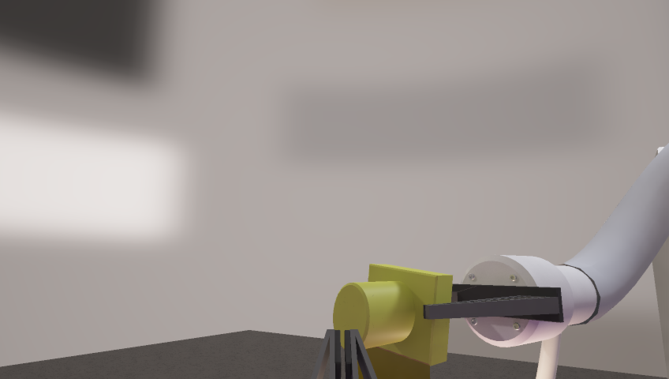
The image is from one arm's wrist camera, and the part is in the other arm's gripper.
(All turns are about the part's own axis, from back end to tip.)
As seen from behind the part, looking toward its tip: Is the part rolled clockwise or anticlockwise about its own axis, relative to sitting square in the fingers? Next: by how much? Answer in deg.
8° anticlockwise
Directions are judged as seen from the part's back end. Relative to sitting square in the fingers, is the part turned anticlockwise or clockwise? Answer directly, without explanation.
Anticlockwise
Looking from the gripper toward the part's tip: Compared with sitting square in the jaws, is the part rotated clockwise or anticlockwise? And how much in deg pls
8° anticlockwise
